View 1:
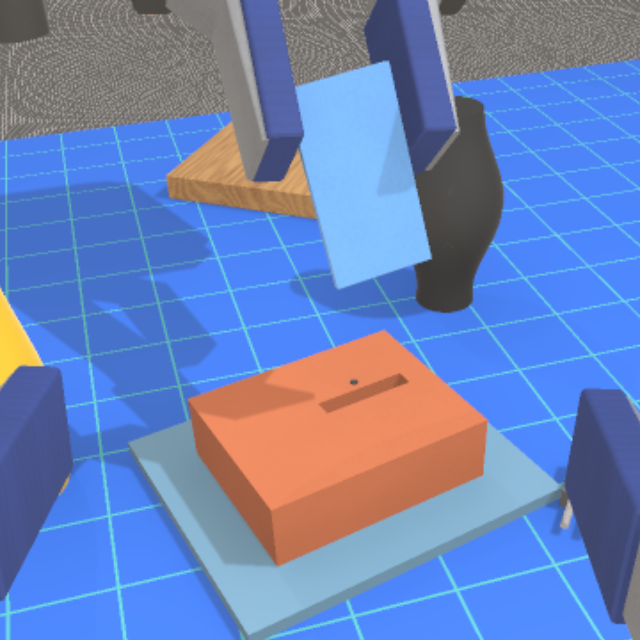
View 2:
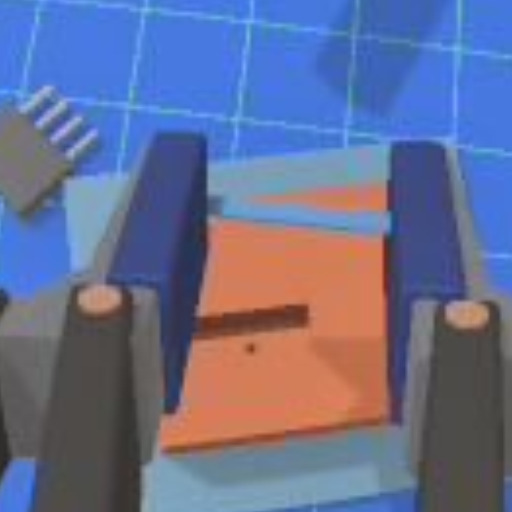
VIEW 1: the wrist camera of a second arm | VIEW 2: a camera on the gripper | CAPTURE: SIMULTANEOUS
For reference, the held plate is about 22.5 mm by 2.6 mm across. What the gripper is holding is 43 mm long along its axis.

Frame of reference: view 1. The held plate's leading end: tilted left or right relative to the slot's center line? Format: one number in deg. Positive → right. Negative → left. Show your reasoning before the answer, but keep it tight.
Leading end at (383, 273)
30 mm back along its center line: (351, 138)
If it were straight, that would be at (382, 143)
The difference has a component of 31.9 px left
At about 4.85 px/mm, that's 31.9 / 4.85 = 6.6 mm
Its top leans asin(6.6 / 30) = 13° that way, so its leading end points right
Final answer: 13

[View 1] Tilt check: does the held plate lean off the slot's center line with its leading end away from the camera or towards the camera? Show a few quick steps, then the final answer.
If it were straight, the held plate would be seen about 60° from end-on
It's seen about 74° from end-on
Its top leans 74 - 60 = 14° away from the camera, so its leading end points towards the camera
Final answer: towards

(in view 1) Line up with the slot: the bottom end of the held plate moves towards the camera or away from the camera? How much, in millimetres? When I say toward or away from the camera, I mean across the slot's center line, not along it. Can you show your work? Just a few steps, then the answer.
Leading end at (383, 273), slot at (364, 392)
Gap along the axis ≈ 40.1 mm
Pushed straight in, it lands at (384, 413)
Its miss has a component of 21.2 px towards the camera
Scale that way ≈ 2.41 px/mm
Offset = 21.2 / 2.41 = 8.8 mm
Final answer: 8.8 mm away

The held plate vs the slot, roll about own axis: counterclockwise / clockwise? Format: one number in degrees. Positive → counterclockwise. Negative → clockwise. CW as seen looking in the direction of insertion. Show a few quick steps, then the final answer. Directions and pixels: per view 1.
Across its leading end, its midline runs from (336, 288) to (429, 257)
Matched to the slot, that would run from (340, 290) to (425, 256)
So it's rolled about 12° clockwise
Final answer: -12
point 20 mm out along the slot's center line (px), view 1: (362, 327)
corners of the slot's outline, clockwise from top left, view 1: (318, 403), (399, 373), (409, 382), (327, 413)
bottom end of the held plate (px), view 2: (254, 213)
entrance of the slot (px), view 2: (247, 322)
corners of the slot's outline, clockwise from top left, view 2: (183, 318), (307, 302), (311, 326), (186, 342)
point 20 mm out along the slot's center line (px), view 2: (253, 300)
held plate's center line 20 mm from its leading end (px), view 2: (277, 214)
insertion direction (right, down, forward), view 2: [-0.14, 0.32, 0.94]
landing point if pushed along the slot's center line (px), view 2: (241, 272)

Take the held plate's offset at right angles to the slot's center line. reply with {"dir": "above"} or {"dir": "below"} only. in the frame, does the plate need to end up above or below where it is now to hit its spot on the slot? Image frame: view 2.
{"dir": "below"}

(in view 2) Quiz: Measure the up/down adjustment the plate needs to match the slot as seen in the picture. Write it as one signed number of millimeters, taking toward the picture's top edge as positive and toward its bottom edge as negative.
-10.0 mm
